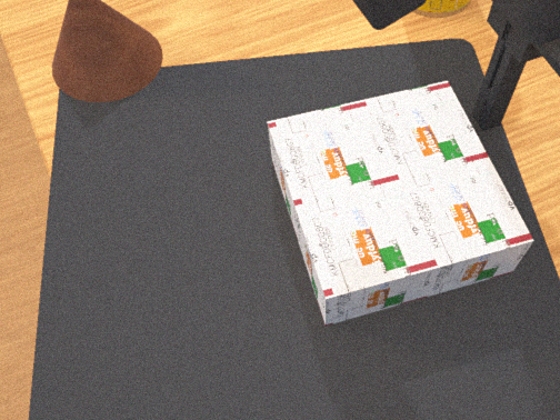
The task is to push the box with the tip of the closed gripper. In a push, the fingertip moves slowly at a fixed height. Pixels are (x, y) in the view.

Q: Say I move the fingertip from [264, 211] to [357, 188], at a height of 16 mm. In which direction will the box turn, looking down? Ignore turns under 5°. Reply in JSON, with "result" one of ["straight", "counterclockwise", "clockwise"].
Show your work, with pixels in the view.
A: In the view, it goes mostly right.
The center of mass is at [389, 196].
The push's line passes above the center of mass.
Pushing right, above the center of mass, turns it clockwise.
Answer: {"result": "clockwise"}
